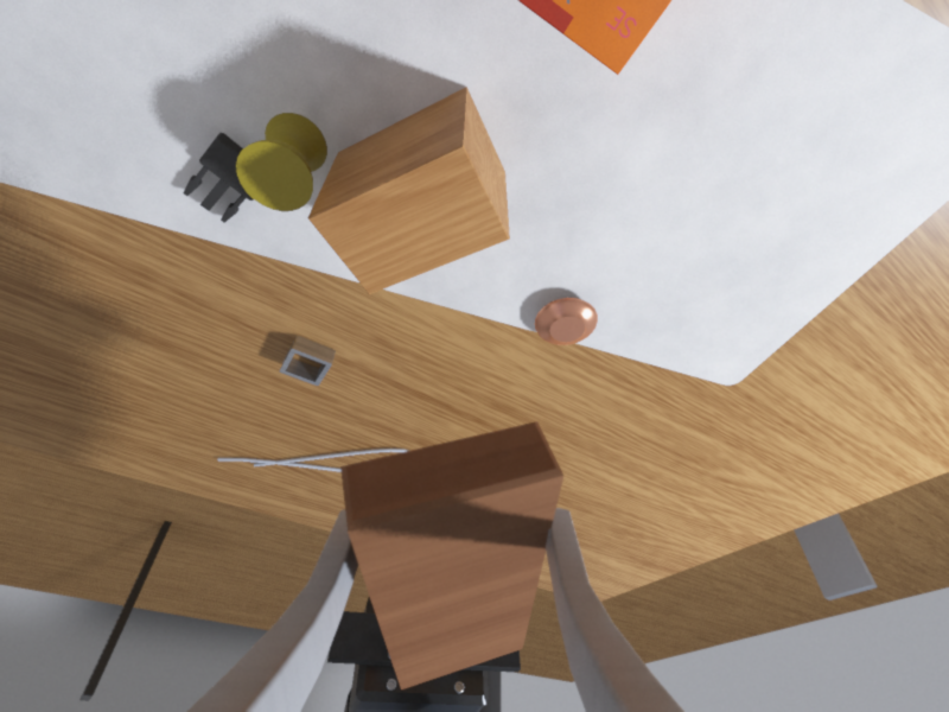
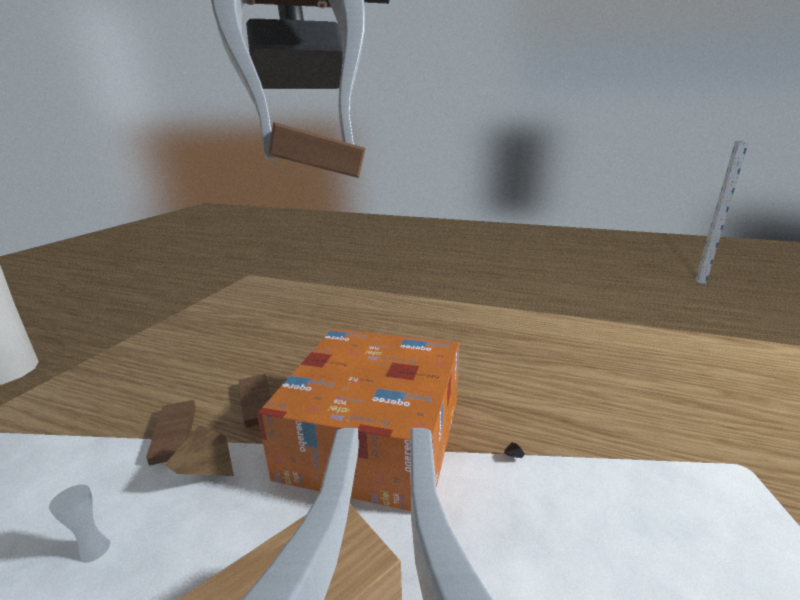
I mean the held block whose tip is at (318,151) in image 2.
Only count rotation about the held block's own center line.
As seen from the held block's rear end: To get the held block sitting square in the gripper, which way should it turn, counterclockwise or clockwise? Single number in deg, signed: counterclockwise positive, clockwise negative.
-16.9
